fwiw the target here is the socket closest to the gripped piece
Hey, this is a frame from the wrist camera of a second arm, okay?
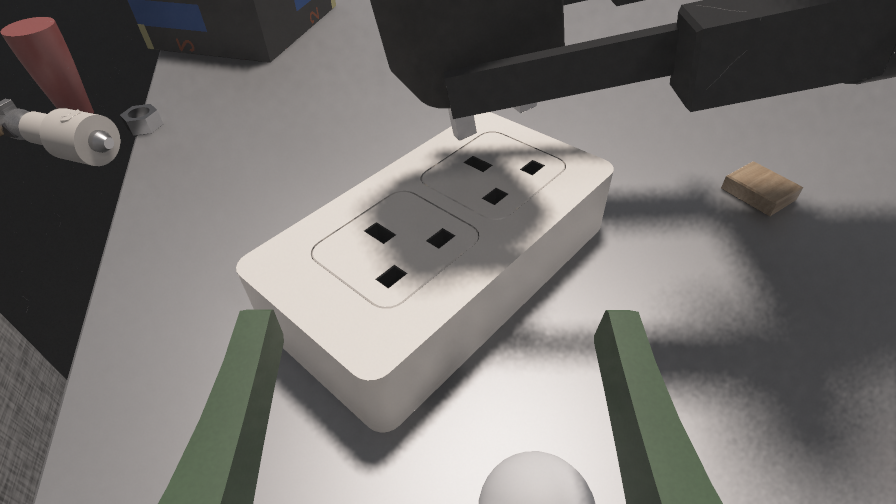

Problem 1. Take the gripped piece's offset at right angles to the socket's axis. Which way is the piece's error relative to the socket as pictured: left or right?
Left

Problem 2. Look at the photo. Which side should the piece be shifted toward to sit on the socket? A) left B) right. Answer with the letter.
B

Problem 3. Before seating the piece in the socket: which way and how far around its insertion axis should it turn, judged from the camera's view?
counterclockwise 22.1°

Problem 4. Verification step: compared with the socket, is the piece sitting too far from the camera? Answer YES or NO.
NO

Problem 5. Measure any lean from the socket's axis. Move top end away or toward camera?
away

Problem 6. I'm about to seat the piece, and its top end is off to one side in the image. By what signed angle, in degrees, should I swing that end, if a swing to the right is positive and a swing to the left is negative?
9.1°

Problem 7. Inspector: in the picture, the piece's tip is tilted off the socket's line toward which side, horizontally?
Right
